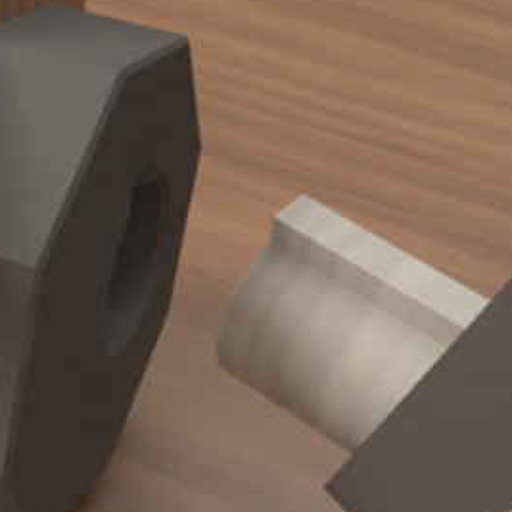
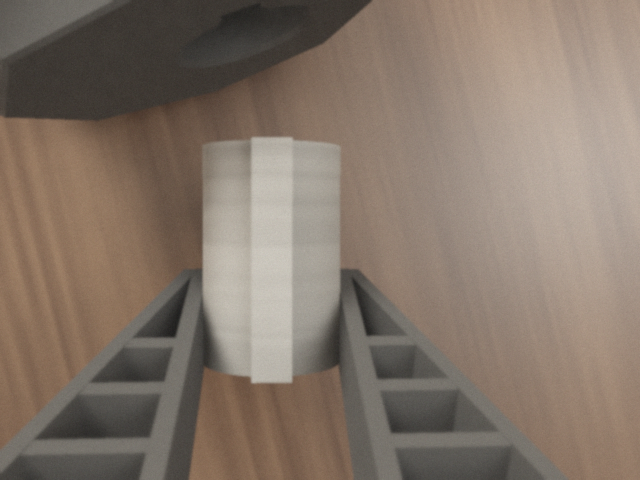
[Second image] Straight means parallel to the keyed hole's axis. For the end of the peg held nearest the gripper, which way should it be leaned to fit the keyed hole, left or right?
right

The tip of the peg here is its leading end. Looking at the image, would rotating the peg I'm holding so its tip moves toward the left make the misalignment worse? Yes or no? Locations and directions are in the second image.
No

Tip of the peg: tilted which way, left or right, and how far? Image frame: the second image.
19.8° to the right

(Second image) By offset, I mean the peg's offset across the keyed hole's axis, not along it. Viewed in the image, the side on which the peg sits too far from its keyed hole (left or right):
Left

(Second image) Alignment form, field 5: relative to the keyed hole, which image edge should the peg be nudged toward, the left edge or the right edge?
Right edge

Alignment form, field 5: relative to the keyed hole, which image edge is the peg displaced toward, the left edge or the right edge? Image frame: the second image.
Left edge

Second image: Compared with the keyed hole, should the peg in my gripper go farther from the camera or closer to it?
It should go farther from the camera.

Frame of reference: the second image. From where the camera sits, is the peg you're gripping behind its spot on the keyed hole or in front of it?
In front
